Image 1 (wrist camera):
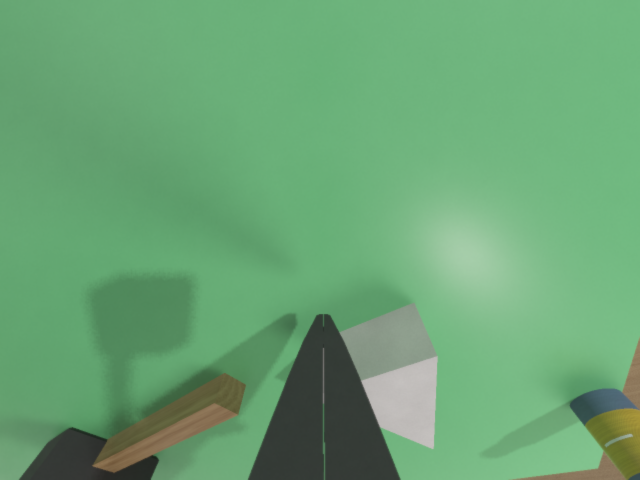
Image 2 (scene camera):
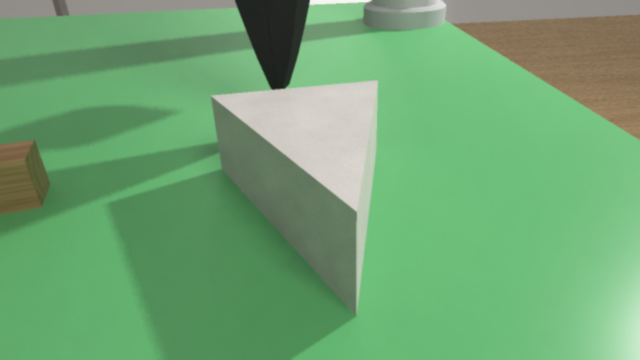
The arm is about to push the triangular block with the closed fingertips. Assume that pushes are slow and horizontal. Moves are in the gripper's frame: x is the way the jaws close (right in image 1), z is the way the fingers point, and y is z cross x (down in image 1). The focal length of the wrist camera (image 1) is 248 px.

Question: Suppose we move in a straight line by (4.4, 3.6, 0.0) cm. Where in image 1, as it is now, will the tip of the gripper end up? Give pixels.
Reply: (399, 360)

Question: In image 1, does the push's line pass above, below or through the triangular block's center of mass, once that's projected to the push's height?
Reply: Above it

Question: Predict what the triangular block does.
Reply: It slides, and turns clockwise by about 20° (seen from above).

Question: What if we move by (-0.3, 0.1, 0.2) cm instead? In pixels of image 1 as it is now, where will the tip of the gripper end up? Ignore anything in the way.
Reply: (317, 316)

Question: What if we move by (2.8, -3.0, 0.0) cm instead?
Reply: (384, 273)
